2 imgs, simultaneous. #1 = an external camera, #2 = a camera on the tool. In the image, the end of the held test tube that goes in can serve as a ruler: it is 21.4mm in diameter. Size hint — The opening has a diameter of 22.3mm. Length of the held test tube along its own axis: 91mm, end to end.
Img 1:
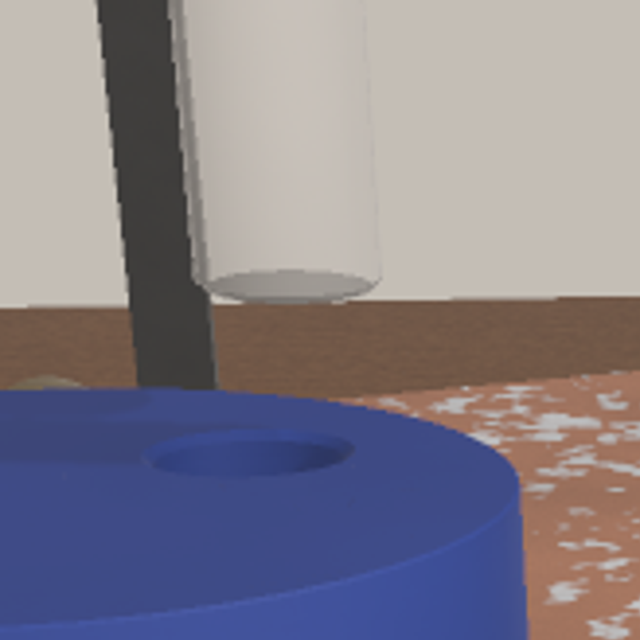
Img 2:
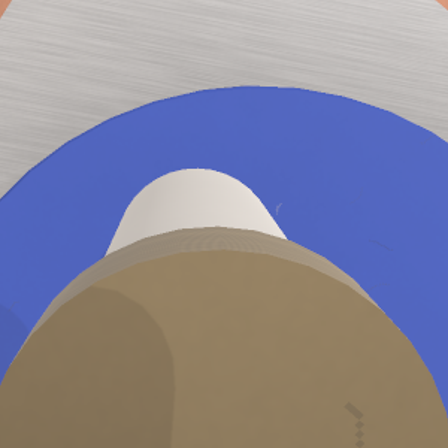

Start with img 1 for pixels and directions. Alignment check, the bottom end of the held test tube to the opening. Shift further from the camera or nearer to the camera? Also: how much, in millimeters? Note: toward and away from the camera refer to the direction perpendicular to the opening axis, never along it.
1.7 mm nearer
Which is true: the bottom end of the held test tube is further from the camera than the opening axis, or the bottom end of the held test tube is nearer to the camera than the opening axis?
Further
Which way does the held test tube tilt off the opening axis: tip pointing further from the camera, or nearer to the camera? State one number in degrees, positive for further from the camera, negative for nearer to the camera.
+2
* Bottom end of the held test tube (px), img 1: [289, 286]
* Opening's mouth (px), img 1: [249, 452]
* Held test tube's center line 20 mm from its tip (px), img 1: [276, 113]
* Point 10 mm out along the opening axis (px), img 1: [241, 369]
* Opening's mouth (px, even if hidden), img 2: [199, 273]
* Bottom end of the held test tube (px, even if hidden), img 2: [196, 249]
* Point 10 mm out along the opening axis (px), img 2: [198, 285]
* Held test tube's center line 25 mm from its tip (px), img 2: [198, 280]
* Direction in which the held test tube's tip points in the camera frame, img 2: [-0.02, -0.29, 0.96]
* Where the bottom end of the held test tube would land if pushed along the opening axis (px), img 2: [198, 230]
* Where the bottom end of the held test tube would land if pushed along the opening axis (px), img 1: [303, 447]
